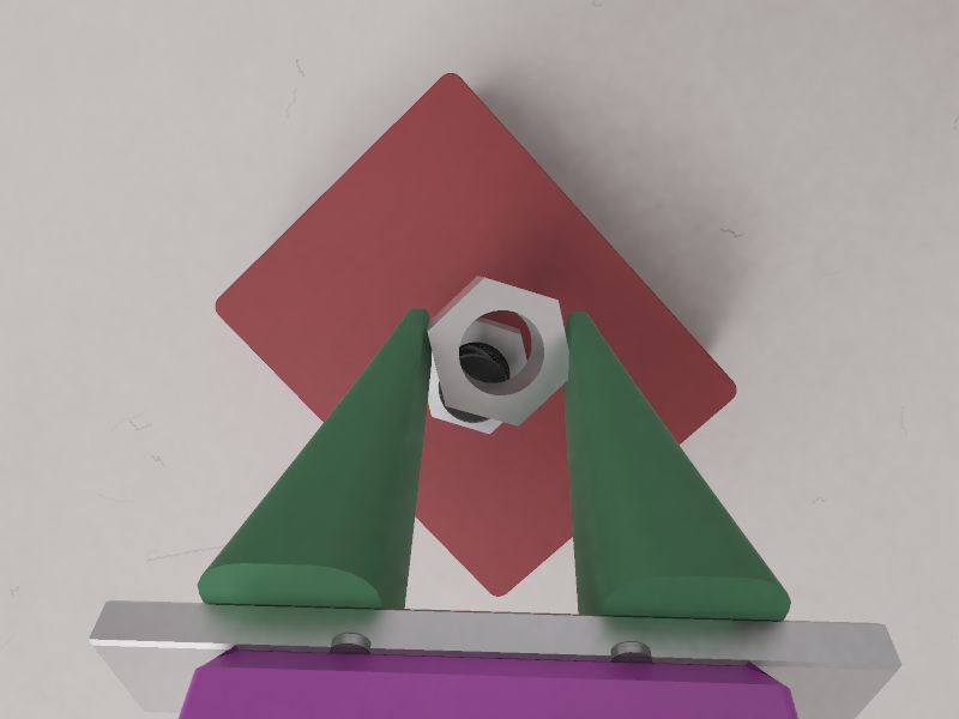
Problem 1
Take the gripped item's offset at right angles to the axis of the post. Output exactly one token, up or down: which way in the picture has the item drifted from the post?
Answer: up
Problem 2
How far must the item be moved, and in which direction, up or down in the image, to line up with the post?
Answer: 10 mm down
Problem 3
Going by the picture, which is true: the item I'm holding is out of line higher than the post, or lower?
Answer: higher
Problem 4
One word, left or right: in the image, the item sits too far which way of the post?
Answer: right
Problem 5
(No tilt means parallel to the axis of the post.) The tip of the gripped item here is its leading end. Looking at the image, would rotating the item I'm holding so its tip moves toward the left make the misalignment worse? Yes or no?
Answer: Yes
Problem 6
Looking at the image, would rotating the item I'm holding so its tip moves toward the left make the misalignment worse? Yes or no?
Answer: Yes
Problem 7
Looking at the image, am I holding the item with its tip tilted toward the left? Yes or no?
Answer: Yes
